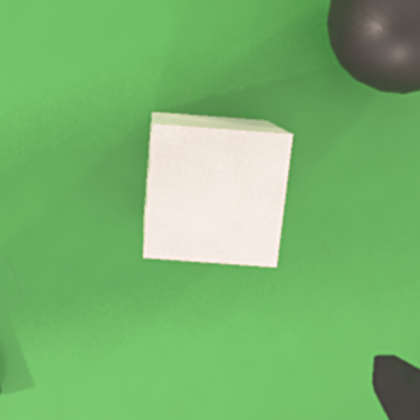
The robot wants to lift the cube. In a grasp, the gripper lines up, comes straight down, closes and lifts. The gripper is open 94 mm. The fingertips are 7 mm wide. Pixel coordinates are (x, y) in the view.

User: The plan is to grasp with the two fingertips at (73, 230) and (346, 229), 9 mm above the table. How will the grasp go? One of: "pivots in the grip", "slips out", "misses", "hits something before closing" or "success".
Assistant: success
